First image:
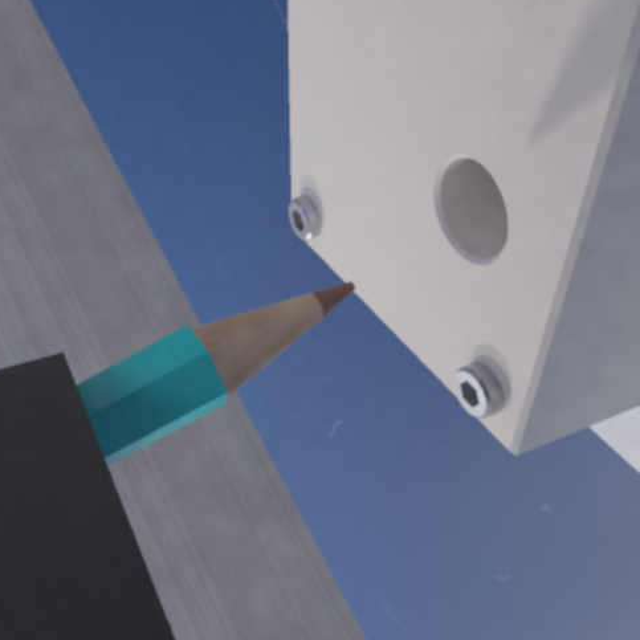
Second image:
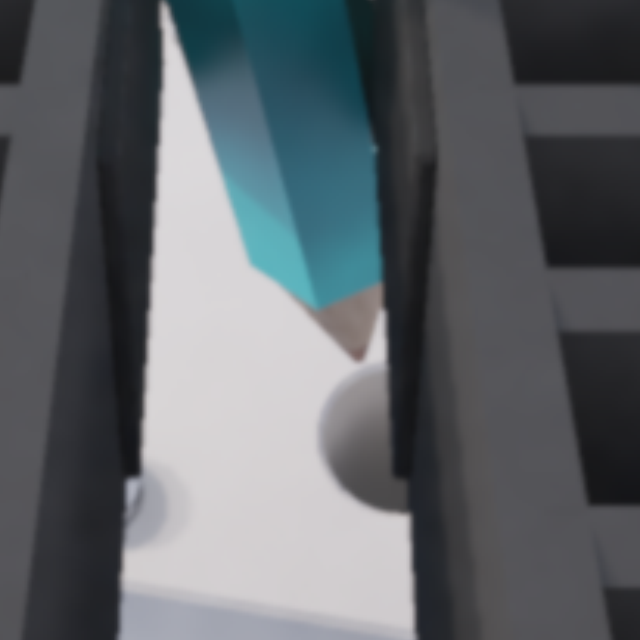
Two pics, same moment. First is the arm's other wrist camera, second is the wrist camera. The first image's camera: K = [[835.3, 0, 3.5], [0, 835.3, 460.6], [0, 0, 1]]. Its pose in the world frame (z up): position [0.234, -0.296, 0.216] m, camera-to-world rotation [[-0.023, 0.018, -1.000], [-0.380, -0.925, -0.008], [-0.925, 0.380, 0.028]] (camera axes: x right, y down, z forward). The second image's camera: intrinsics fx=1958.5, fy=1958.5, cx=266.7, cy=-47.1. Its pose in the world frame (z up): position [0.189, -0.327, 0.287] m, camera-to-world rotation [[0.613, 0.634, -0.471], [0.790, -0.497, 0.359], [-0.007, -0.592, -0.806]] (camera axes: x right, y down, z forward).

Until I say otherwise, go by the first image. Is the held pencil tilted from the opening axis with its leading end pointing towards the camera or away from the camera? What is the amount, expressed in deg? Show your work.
If it were straight, the held pencil would be seen about 67° from end-on
It's seen about 71° from end-on
Its tail end leans 71 - 67 = 4° away from the camera, so its leading end points towards the camera
Answer: towards, 4 deg
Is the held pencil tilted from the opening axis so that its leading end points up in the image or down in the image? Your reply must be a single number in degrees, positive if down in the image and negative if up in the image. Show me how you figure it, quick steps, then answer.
Leading end at [352, 285]
20 mm back along its center line: [164, 387]
If it were straight, that would be at [156, 366]
The difference has a component of 22.9 px down in the image
At about 10.38 px/mm, that's 22.9 / 10.38 = 2.2 mm
Its tail end leans asin(2.2 / 20) = 6° that way, so its leading end points up in the image
Answer: -6
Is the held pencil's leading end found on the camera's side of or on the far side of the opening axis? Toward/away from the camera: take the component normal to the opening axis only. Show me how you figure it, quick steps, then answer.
The first image: leading end at [352, 285], opening at [468, 211]
The second image: leading end at [358, 356], opening at [400, 437]
Let g be the gap along the axis, d the offset away from the first image's camera, and s the offset downward in the first image
s ≈ 2.3 mm
In the first image it looks 10.8 mm out along the axis: 0.86 g + 0.51 d - 0.01 s = 10.8
In the second image it looks -2.9 mm across the axis (right is positive): -0.7 d - 0.72 s = -2.9
Solving: g = 11.5 mm, d = 1.8 mm
Answer: far side
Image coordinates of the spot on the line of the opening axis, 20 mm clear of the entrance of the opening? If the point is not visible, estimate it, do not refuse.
[265, 294]
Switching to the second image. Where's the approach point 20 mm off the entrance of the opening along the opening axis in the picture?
[417, 292]
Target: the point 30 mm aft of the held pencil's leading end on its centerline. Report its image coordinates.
[291, 81]
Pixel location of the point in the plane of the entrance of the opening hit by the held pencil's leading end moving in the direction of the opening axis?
[352, 434]
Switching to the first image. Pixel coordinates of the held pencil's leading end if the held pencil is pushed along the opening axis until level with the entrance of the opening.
[466, 238]
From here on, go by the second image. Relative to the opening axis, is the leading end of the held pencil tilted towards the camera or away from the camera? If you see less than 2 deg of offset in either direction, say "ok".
ok
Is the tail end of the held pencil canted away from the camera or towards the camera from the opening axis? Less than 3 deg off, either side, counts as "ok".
ok
